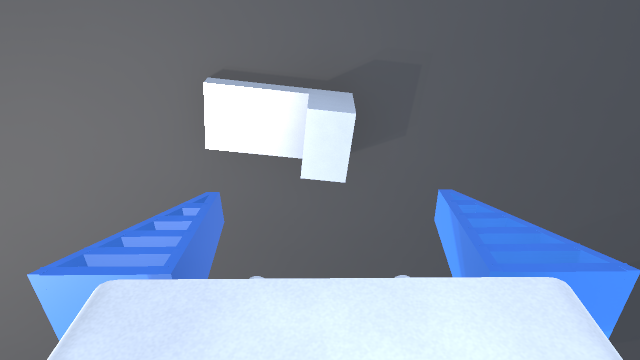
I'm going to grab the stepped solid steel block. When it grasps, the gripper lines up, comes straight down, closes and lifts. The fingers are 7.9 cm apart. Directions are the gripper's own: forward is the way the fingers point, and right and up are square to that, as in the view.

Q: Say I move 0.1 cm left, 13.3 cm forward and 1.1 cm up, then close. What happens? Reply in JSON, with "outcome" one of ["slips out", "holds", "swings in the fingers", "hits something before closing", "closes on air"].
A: {"outcome": "closes on air"}

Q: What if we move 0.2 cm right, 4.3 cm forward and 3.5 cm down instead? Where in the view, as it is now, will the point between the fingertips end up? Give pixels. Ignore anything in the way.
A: (331, 217)

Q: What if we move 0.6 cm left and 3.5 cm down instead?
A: (313, 278)

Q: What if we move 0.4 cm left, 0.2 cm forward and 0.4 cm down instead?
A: (317, 211)

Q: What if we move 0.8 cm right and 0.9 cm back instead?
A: (352, 219)
